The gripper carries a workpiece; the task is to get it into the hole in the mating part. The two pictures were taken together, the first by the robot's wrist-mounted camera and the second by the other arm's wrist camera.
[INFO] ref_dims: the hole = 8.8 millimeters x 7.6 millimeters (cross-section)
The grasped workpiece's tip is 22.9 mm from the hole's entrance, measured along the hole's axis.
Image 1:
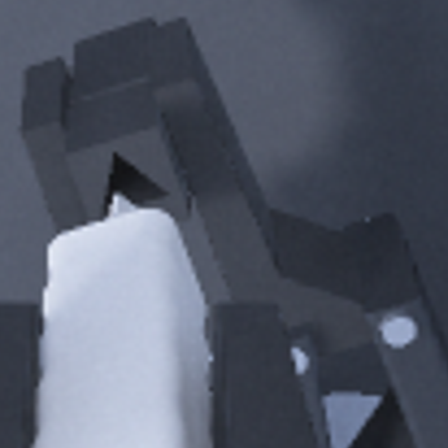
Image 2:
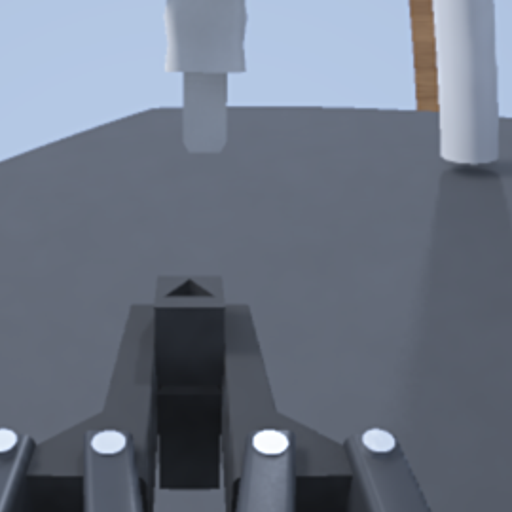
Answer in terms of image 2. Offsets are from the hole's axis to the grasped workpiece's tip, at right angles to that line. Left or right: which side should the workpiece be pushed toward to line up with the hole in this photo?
left
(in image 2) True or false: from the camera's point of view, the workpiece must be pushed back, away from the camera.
False
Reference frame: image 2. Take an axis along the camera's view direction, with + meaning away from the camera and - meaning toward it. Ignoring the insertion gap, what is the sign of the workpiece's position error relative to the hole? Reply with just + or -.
+
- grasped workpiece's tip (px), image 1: (128, 217)
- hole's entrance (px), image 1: (128, 187)
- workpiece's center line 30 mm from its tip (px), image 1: (126, 373)
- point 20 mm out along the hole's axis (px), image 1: (128, 268)
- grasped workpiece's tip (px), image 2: (204, 150)
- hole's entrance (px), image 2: (189, 290)
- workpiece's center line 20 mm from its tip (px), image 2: (205, 32)
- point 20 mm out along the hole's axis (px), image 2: (189, 177)
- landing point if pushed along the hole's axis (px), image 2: (203, 274)
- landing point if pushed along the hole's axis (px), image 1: (128, 130)
